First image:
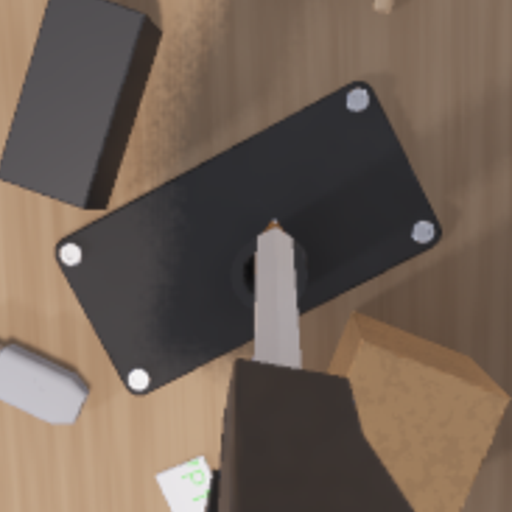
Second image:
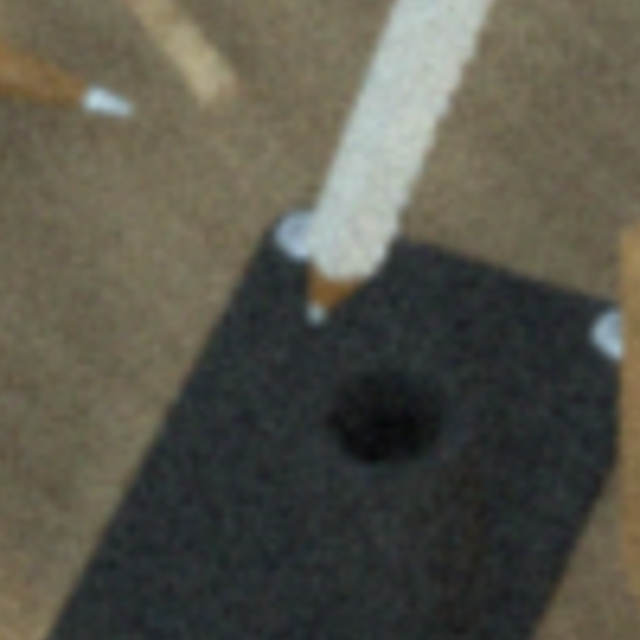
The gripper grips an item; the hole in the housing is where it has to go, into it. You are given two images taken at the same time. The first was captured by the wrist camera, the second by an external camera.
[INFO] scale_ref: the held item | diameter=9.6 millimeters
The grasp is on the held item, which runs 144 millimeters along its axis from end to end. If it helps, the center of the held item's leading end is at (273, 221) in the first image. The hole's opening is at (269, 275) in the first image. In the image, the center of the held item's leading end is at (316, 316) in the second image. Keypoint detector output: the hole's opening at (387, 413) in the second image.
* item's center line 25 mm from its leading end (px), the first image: (274, 251)

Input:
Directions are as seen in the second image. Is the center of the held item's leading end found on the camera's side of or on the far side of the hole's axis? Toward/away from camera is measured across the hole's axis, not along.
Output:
far side
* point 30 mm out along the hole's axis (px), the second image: (376, 266)

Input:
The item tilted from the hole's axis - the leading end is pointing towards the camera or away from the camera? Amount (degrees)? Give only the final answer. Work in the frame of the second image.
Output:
11.5° away

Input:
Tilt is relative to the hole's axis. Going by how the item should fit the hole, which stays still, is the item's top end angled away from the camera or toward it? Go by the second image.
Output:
The top end is angled 11.5 degrees toward the camera.
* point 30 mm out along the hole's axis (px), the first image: (263, 283)
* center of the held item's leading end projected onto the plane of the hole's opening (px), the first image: (274, 220)
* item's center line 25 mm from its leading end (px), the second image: (351, 229)

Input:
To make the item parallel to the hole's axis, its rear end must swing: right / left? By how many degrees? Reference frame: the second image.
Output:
11.0° left

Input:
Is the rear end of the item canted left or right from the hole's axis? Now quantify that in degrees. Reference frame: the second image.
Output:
11.0° right
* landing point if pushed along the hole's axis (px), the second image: (317, 329)

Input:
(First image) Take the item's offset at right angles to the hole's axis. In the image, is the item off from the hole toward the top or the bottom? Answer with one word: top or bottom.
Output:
top
